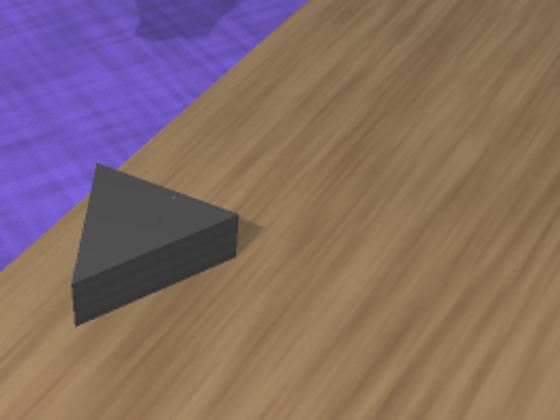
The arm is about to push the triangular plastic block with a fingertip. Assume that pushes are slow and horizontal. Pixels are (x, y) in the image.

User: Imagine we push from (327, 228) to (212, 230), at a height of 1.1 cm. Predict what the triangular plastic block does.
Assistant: It slides along with almost no turn.

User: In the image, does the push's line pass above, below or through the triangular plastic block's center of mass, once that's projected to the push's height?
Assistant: Through it

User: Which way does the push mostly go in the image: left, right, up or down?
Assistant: left
